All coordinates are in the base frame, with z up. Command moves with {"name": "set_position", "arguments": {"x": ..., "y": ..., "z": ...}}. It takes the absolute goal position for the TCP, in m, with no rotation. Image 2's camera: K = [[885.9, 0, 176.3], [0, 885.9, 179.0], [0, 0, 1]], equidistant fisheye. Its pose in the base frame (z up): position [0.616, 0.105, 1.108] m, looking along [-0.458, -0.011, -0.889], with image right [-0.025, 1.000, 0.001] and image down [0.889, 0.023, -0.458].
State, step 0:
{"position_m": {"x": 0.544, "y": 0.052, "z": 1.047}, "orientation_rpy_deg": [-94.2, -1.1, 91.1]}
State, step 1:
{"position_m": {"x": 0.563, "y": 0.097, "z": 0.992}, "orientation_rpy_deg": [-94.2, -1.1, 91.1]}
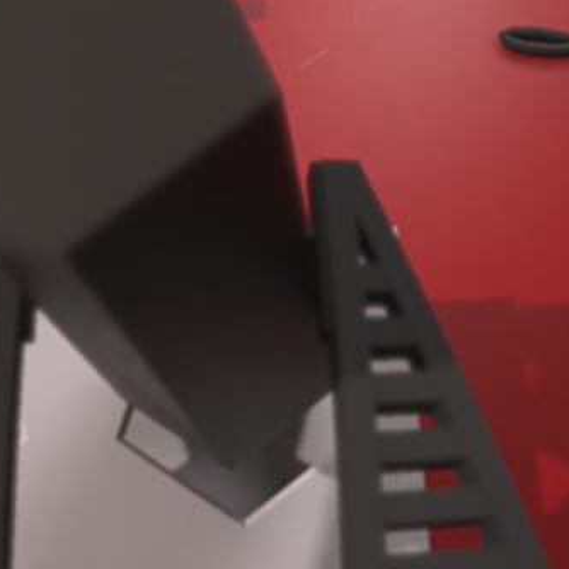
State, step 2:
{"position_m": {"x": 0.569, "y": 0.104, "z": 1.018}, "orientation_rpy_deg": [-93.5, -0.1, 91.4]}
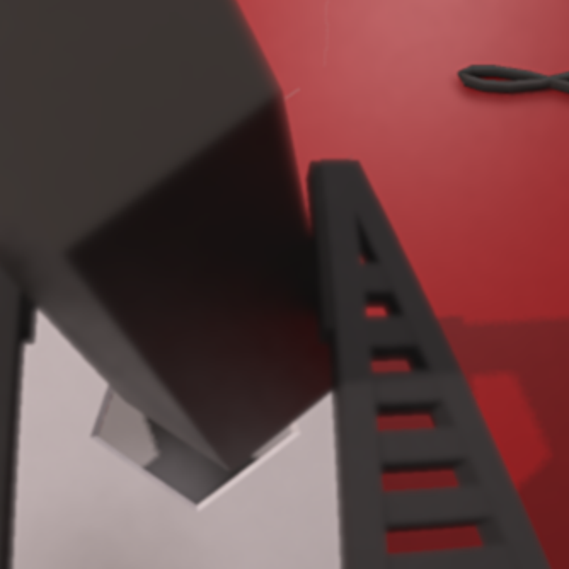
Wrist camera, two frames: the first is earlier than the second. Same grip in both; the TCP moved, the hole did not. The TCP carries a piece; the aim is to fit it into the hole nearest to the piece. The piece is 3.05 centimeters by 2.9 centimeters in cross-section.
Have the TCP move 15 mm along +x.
{"name": "set_position", "arguments": {"x": 0.584, "y": 0.104, "z": 1.018}}
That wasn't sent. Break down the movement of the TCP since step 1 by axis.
{"x": 0.006, "y": 0.007, "z": 0.026}
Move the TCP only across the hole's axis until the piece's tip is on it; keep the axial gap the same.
{"name": "set_position", "arguments": {"x": 0.567, "y": 0.100, "z": 1.018}}
